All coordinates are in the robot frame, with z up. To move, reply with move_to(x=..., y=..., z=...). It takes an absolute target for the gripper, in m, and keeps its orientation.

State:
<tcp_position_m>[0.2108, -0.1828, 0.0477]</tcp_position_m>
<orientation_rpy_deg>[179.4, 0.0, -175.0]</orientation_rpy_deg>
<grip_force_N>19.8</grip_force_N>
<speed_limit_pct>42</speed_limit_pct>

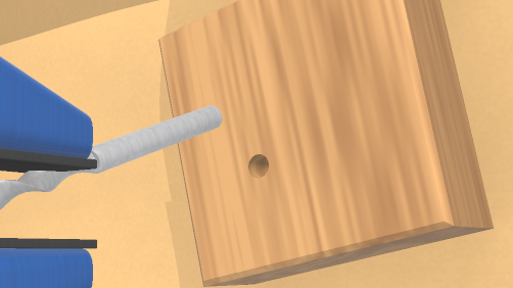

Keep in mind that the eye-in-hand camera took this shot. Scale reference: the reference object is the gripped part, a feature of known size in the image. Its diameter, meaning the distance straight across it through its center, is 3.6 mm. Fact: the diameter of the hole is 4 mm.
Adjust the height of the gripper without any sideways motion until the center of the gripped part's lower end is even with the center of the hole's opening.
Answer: move_to(x=0.2108, y=-0.1828, z=0.0325)

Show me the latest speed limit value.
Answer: 42%
